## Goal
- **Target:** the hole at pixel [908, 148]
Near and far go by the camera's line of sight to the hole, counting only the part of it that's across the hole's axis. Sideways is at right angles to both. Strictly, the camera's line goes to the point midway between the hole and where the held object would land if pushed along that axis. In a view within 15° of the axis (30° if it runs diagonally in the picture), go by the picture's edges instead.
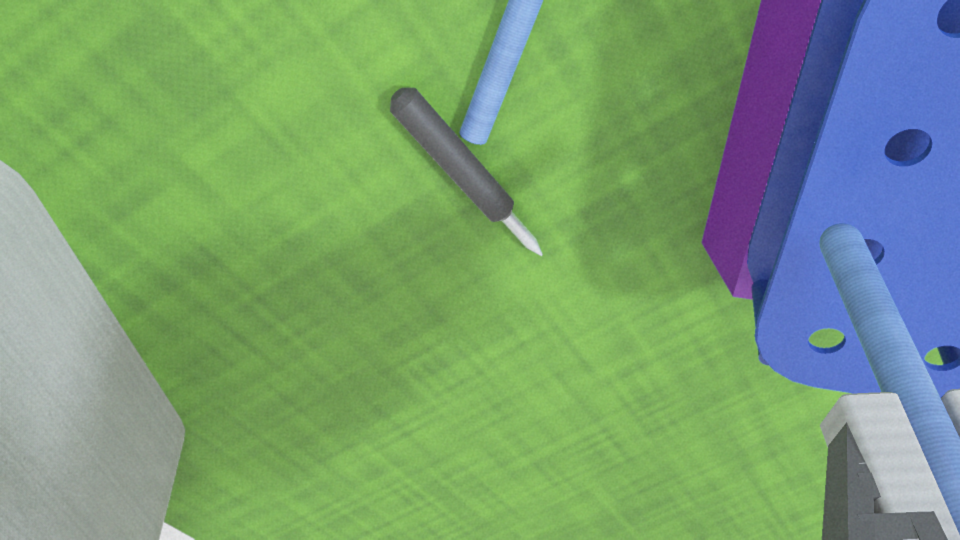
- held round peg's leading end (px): [834, 228]
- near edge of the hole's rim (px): [902, 130]
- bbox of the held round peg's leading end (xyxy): [825, 222, 843, 234]
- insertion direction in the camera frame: [0.21, -0.61, 0.76]
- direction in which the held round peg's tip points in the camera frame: [-0.04, -0.78, 0.62]
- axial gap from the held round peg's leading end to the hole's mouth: 11.1 mm
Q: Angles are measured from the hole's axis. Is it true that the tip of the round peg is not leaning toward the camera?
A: No
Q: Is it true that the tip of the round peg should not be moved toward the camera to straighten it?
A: Yes
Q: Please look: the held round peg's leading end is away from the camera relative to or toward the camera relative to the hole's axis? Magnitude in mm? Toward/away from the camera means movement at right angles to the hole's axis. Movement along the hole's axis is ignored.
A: away, 3.4 mm
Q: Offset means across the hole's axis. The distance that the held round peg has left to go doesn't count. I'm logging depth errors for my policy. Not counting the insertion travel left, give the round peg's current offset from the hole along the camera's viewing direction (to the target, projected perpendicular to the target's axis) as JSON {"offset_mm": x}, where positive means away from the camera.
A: {"offset_mm": 3.4}
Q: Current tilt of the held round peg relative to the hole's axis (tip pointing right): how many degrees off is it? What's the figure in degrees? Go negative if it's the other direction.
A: -5
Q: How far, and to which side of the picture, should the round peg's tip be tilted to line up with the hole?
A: 5° to the right
